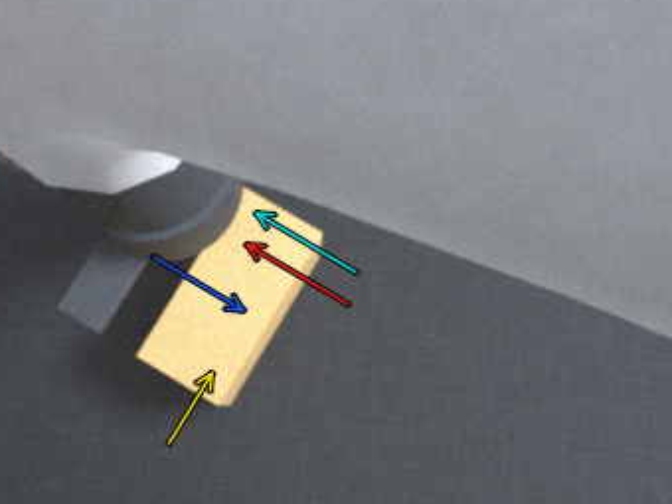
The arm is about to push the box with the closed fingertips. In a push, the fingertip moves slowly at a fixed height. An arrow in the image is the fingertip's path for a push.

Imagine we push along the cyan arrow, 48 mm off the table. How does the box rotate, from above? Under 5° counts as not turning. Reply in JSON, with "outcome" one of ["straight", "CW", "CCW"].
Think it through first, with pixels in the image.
The push goes from (356, 272) to (256, 213).
In the image, it goes mostly left.
The center of mass is at (235, 302).
The push's line passes above the center of mass.
Pushing left, above the center of mass, turns it counterclockwise.
Answer: {"outcome": "CCW"}
